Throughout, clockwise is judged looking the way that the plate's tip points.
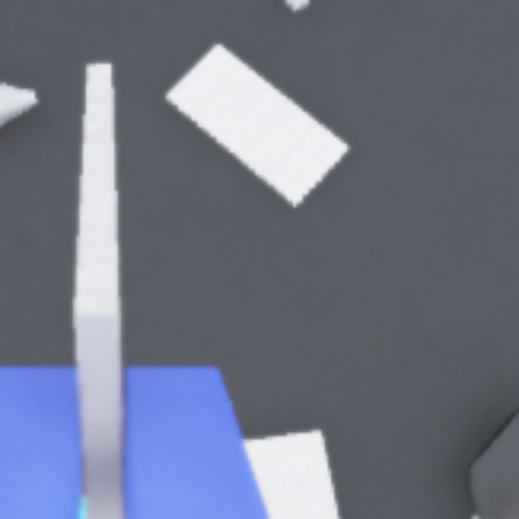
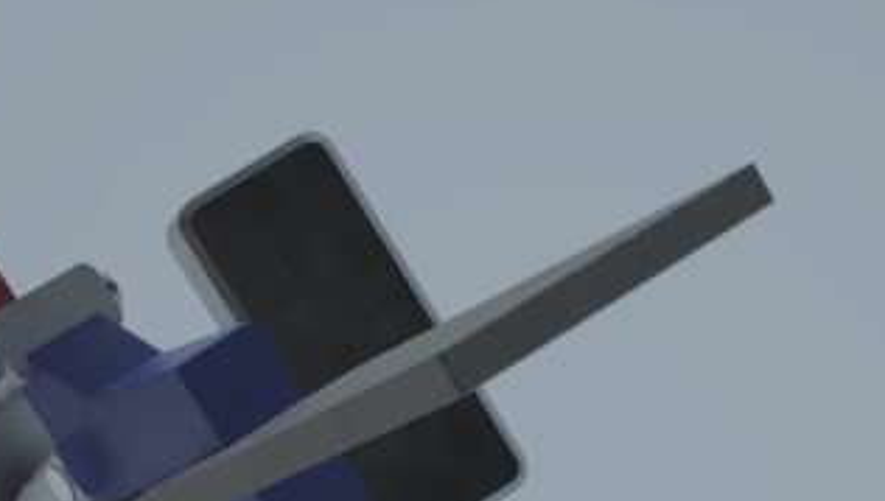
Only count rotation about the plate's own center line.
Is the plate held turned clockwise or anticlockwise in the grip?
anticlockwise
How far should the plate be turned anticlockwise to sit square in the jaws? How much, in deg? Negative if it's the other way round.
-2
